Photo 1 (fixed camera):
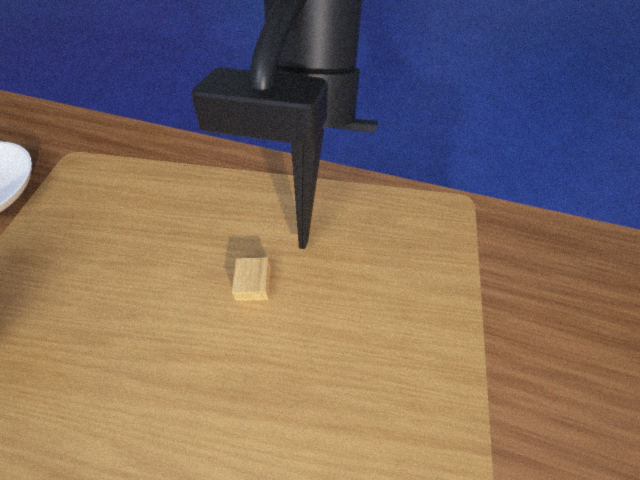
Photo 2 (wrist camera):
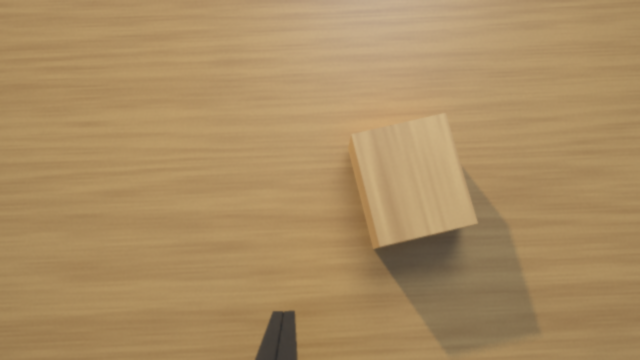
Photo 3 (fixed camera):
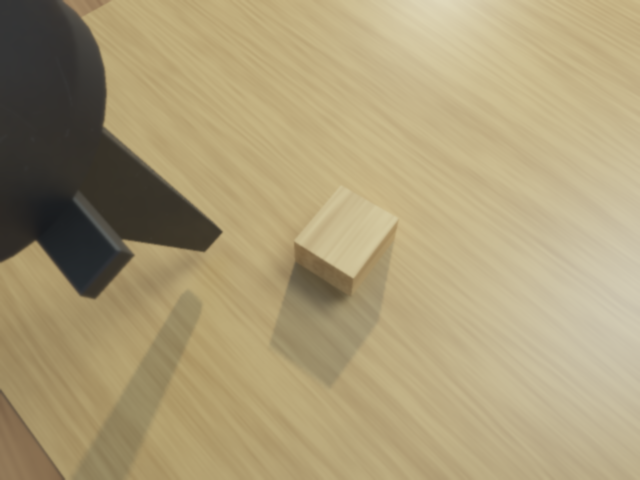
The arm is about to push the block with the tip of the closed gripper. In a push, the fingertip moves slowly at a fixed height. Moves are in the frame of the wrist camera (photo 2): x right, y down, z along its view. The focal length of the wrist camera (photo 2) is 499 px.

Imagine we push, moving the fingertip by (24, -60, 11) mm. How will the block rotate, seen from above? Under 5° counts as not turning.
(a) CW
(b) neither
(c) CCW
a
